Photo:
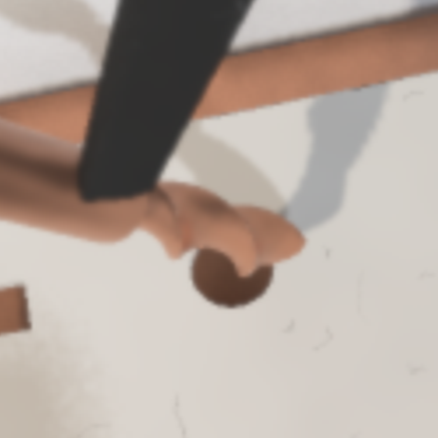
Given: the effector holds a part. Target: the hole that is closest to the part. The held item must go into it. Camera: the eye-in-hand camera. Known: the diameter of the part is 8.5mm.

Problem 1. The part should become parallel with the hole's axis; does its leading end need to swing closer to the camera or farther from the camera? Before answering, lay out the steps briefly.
Leading end at (272, 248)
50 mm back along its center line: (97, 198)
If it were straight, that would be at (250, 93)
The difference has a component of 60.9 px closer to the camera
At about 9.77 px/mm, that's 60.9 / 9.77 = 6.2 mm
Its tail end leans asin(6.2 / 50) = 7° that way, so its leading end points farther from the camera
Answer: closer
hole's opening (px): (231, 268)
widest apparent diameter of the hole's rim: 84 px
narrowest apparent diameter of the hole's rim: 78 px
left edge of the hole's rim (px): (190, 275)
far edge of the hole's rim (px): (224, 229)
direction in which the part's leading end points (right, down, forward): [0.54, 0.08, 0.84]
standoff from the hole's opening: 6.0 mm
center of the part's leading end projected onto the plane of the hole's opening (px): (275, 262)
